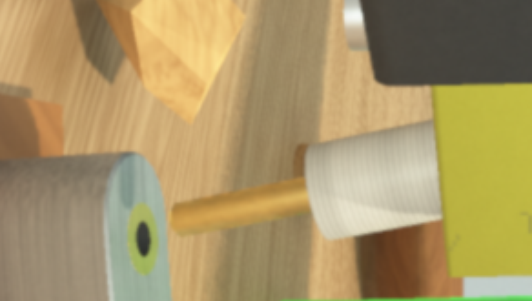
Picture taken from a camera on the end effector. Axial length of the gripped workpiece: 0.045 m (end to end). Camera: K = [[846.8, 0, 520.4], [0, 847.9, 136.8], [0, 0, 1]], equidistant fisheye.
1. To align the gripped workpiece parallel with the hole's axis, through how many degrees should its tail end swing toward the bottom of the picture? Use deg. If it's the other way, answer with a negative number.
7.7

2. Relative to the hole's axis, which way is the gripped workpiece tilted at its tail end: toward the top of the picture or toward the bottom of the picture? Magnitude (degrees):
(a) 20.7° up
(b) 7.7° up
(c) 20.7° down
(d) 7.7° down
b

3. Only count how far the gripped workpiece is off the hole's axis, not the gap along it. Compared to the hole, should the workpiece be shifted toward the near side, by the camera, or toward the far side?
Toward the far side, 4 mm.

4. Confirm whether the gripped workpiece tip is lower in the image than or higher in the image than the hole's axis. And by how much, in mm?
2 mm higher

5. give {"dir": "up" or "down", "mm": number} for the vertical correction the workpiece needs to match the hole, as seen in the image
{"dir": "down", "mm": 2}

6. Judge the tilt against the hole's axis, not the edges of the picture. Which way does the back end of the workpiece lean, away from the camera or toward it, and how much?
Toward the camera, 2.0 degrees.
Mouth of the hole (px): [143, 239]
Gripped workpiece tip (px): [174, 220]
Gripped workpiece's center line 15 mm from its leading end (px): [295, 197]
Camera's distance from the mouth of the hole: 10.6 cm
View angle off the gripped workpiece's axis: 64.9°
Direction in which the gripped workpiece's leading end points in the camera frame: [-0.98, 0.20, 0.02]
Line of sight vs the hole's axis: 64.4°
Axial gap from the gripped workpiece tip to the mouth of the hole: 6 mm
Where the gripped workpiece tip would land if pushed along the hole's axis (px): [127, 222]
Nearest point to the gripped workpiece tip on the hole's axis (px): [189, 237]
